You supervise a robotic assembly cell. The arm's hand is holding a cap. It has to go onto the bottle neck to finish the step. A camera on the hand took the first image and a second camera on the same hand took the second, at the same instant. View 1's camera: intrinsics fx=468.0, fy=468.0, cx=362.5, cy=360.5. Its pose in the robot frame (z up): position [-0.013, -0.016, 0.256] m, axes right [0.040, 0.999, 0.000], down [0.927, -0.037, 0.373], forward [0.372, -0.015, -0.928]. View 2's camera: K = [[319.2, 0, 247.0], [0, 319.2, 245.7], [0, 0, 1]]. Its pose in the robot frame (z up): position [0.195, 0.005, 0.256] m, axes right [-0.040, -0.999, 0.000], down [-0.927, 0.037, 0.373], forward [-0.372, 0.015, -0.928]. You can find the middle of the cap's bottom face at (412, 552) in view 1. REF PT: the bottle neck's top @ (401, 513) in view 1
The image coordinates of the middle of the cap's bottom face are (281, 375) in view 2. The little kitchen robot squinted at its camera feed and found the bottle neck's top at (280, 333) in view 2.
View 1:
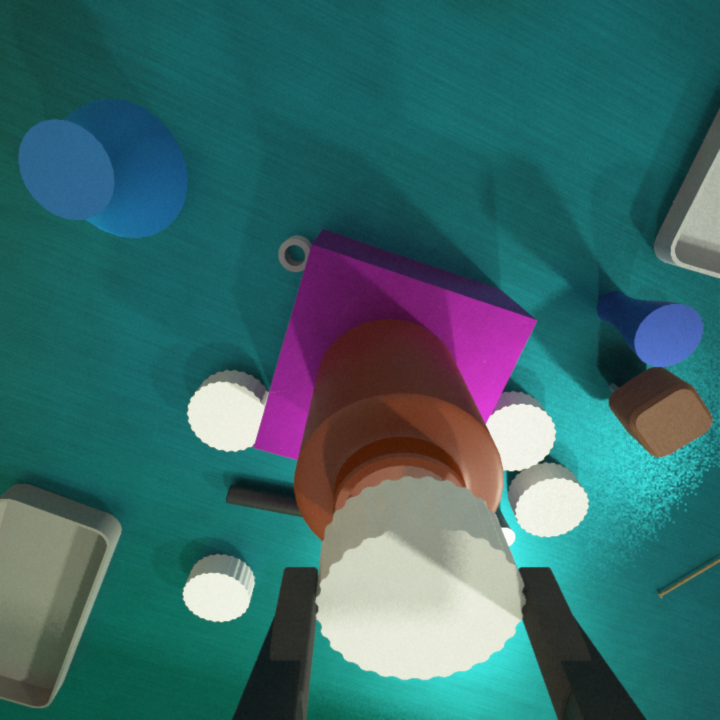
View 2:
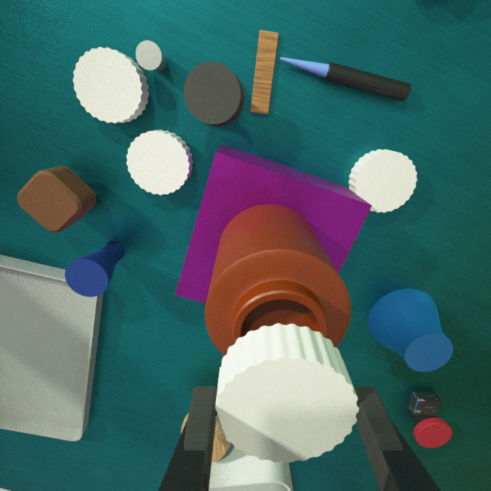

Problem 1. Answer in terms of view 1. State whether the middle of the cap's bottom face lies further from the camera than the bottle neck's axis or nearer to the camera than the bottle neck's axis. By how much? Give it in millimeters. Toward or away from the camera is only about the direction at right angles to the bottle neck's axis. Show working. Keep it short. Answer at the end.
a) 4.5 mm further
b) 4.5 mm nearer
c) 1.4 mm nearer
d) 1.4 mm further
View 1: leading end at (412, 552), bottle neck at (401, 513)
View 2: leading end at (281, 375), bottle neck at (280, 333)
Let g be the gap along the axis, d the offset away from view 1's camera, and s the offset to the right in view 1
s ≈ 1.9 mm
In view 1 it looks 11.1 mm out along the axis: 0.64 g + 0.76 d - 0.01 s = 11.1
In view 2 it looks 17.4 mm out along the axis: 0.61 g - 0.79 d - 0.02 s = 17.4
Solving: g = 22.7 mm, d = -4.5 mm
Answer: b

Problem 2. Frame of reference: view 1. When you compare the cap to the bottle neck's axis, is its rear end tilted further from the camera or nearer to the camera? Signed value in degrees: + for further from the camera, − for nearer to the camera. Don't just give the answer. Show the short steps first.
If it were straight, the cap would be seen about 44° from end-on
It's seen about 44° from end-on
Its rear end leans 44 - 44 = 0°
Answer: 0

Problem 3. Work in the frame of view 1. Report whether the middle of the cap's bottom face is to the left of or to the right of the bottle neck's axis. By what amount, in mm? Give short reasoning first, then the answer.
Leading end at (412, 552), bottle neck at (401, 513)
Gap along the axis ≈ 22.6 mm
Pushed straight on, it lands at (405, 502)
Its miss has a component of 5.6 px to the right
Scale that way ≈ 2.92 px/mm
Offset = 5.6 / 2.92 = 1.9 mm
Answer: 1.9 mm right

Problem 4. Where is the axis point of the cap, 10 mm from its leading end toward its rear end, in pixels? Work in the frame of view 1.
(416, 579)

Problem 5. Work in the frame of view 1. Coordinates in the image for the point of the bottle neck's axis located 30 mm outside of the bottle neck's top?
(409, 584)

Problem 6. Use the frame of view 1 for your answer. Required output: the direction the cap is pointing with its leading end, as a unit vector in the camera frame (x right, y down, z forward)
[-0.01, -0.37, 0.93]

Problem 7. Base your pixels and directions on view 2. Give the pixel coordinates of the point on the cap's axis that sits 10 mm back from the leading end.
(284, 394)

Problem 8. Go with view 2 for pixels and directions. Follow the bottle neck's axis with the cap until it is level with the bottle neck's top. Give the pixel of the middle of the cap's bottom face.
(277, 341)

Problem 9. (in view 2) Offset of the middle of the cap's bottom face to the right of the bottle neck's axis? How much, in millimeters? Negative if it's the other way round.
-2.0
